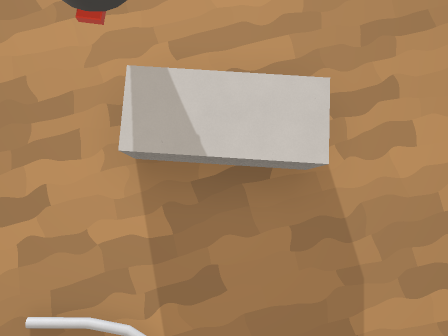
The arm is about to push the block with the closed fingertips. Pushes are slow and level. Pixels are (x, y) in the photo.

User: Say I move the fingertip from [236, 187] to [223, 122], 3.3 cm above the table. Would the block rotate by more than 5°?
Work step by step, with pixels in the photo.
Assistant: In the photo, it goes mostly up.
The center of mass is at [224, 121].
The push's line passes through the center of mass.
Pushing up, through the center of mass, slides it with almost no turn.
Answer: No
